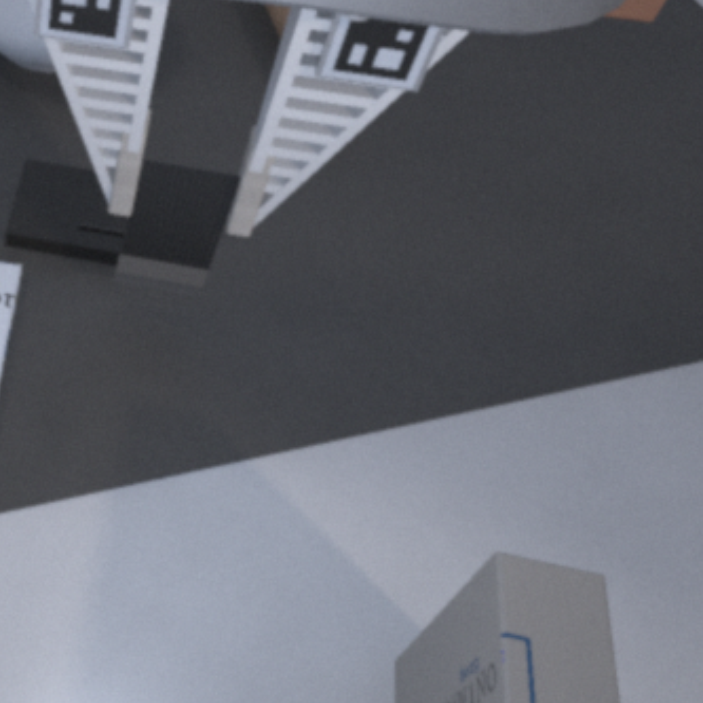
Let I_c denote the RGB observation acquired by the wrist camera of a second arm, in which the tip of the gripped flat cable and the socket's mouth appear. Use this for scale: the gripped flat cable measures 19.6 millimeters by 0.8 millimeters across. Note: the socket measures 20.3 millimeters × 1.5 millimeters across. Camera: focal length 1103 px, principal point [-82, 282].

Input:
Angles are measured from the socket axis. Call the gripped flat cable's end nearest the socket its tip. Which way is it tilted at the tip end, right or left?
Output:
left
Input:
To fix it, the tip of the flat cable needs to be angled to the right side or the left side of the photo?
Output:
It needs to be angled to the right side.
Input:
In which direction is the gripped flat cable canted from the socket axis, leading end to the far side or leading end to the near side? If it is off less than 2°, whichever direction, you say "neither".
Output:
neither
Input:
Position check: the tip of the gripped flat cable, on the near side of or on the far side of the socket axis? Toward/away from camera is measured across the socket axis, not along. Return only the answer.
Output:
near side
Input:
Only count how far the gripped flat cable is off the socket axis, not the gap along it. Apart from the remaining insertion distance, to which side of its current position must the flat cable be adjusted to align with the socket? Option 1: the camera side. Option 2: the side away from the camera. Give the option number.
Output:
2
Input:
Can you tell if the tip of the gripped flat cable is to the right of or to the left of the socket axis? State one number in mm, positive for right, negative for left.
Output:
10.5
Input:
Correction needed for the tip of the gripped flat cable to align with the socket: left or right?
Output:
left
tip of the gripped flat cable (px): [155, 288]
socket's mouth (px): [121, 233]
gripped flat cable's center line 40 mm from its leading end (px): [192, 169]
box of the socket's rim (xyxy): [79, 224, 163, 243]
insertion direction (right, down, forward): [0.02, 0.62, 0.79]
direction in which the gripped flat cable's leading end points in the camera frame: [-0.01, 0.61, 0.80]
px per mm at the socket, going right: 4.2
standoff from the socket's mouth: 2.7 mm
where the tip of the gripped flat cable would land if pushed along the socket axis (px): [154, 295]
